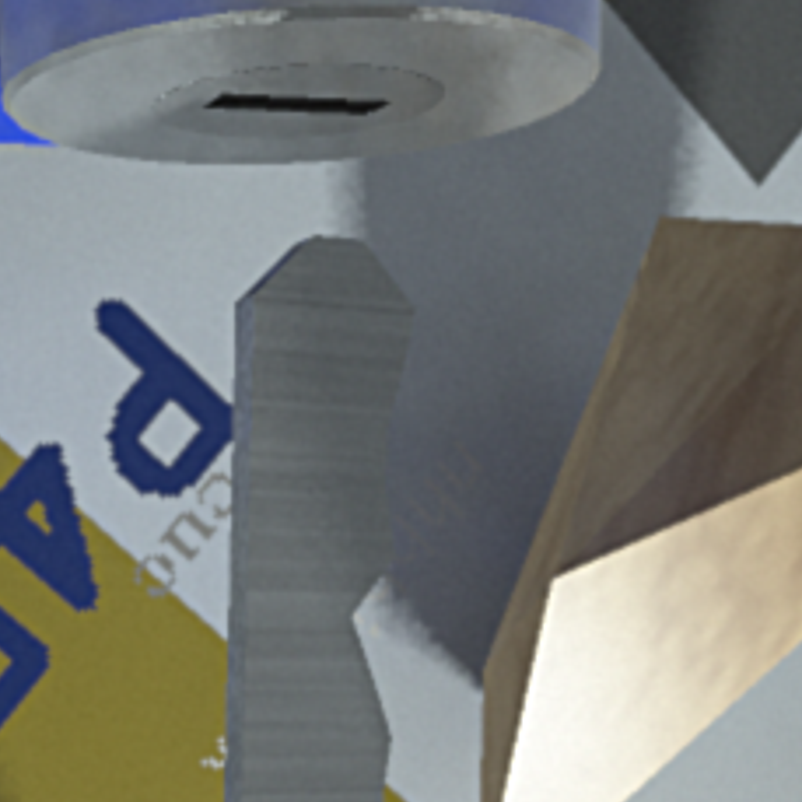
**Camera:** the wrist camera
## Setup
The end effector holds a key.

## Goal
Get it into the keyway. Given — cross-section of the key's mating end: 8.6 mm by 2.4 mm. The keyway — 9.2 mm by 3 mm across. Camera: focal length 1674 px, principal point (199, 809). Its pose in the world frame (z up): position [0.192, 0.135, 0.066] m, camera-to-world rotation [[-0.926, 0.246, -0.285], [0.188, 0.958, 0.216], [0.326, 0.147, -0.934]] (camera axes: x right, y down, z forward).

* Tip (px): (328, 242)
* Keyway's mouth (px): (297, 103)
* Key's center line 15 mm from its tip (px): (319, 552)
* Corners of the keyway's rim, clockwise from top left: (201, 107), (221, 92), (394, 100), (368, 114)
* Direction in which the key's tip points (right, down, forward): [0.02, -0.99, -0.12]
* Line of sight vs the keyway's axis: 77°
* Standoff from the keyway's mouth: 7.3 mm
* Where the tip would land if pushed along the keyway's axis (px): (324, 83)
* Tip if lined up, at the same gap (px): (302, 255)
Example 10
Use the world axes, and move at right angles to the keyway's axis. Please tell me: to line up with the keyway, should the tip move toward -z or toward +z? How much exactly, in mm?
3.8 mm -z
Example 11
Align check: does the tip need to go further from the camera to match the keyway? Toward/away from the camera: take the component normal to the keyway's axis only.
Yes
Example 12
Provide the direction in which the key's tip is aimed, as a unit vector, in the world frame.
[-0.23, -0.97, -0.03]
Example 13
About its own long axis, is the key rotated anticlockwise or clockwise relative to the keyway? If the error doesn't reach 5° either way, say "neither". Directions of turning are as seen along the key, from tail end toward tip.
neither
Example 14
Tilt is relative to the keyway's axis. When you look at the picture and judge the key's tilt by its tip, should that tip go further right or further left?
The tip should go further left.
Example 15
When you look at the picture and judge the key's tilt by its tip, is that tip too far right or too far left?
The tip is too far right.
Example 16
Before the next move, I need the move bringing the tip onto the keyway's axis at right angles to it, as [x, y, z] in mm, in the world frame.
[-0.2, 0.0, -3.8]
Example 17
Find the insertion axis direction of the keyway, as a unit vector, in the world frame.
[-0.16, -0.99, 0.00]
